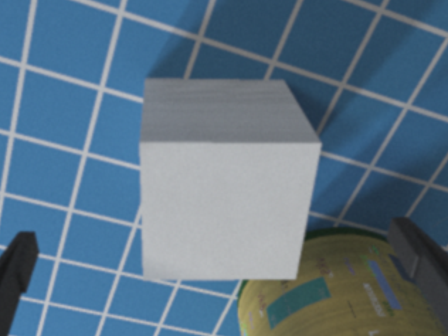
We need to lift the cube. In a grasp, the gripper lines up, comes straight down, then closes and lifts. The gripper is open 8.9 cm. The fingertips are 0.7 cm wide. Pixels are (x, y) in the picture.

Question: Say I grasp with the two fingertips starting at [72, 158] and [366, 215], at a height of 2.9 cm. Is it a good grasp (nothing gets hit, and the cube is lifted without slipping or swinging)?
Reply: Yes
